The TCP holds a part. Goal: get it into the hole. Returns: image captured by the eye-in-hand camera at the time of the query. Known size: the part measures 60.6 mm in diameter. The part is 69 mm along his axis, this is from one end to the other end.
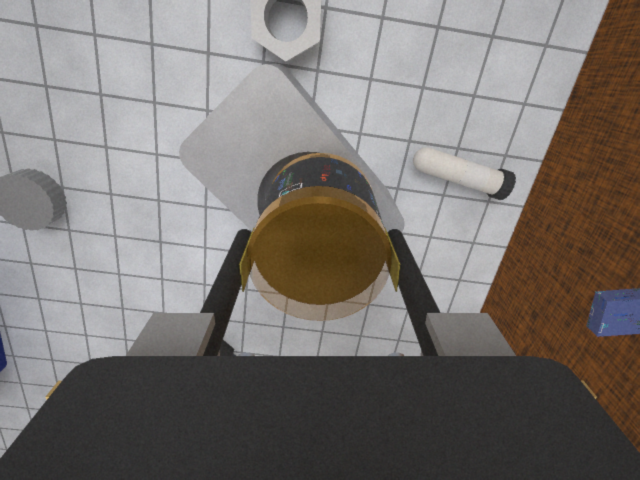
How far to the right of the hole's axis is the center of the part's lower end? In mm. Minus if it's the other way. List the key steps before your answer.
Leading end at (320, 203), hole at (309, 204)
Gap along the axis ≈ 8.5 mm
Pushed straight in, it lands at (320, 199)
Its miss has a component of 11.0 px to the right
Scale that way ≈ 1.66 px/mm
Offset = 11.0 / 1.66 = 6.6 mm
=> +6.6
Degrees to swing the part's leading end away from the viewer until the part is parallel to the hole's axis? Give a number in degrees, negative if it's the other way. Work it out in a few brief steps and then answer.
Leading end at (320, 203)
50 mm back along its center line: (319, 244)
If it were straight, that would be at (321, 242)
The difference has a component of 2.8 px away from the viewer
At about 1.95 px/mm, that's 2.8 / 1.95 = 1.4 mm
Its tail end leans asin(1.4 / 50) = 2° that way, so its leading end points toward the viewer
=> +2
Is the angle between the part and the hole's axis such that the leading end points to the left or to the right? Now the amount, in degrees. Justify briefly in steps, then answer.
Leading end at (320, 203)
50 mm back along its center line: (319, 244)
If it were straight, that would be at (321, 242)
The difference has a component of 2.1 px to the left
At about 2.17 px/mm, that's 2.1 / 2.17 = 1.0 mm
Its tail end leans asin(1.0 / 50) = 1° that way, so its leading end points to the right
=> 1 degree right
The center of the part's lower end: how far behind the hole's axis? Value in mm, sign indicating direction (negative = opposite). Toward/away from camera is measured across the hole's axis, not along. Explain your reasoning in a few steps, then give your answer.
Leading end at (320, 203), hole at (309, 204)
Gap along the axis ≈ 8.5 mm
Pushed straight in, it lands at (320, 199)
Its miss has a component of 5.5 px toward the viewer
Scale that way ≈ 1.57 px/mm
Offset = 5.5 / 1.57 = 3.5 mm
=> -3.5
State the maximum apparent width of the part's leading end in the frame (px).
97
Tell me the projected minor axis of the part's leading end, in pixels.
90
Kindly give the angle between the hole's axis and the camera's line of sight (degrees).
21
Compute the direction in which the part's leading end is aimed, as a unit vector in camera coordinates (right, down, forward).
[0.02, -0.46, 0.89]
